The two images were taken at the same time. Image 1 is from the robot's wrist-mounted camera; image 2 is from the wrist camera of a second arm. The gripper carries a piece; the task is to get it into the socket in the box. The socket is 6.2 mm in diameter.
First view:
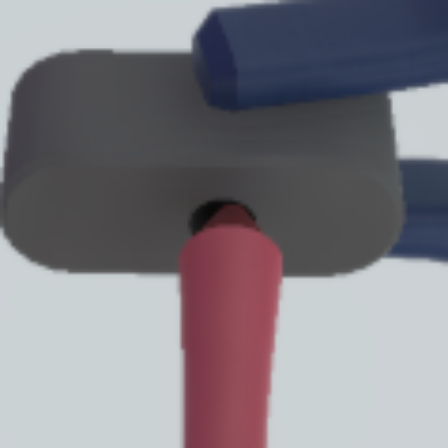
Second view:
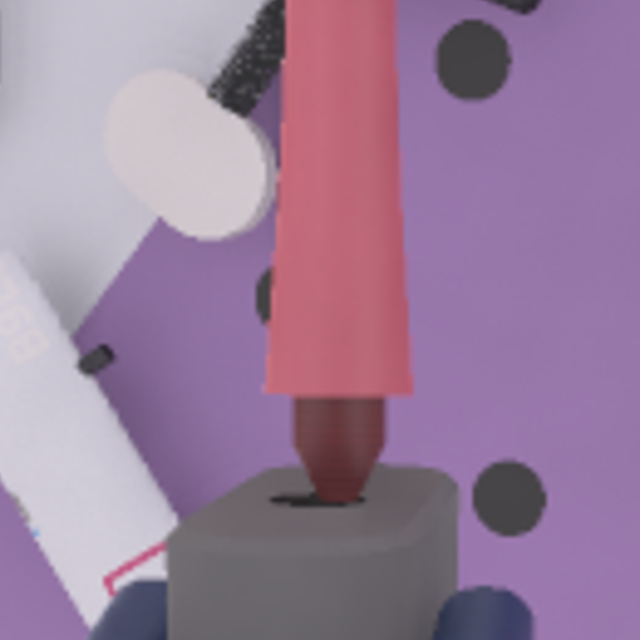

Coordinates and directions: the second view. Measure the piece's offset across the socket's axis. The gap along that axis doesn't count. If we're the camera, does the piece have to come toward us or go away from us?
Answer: away from us
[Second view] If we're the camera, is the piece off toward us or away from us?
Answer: toward us
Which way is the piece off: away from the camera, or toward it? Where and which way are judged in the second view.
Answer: toward
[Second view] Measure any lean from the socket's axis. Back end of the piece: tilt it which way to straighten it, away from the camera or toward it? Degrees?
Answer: Toward the camera, 2.2°
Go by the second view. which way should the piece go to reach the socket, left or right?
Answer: left
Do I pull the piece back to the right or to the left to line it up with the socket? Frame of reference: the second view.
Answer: left
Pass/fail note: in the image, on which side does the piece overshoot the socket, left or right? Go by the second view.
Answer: Right
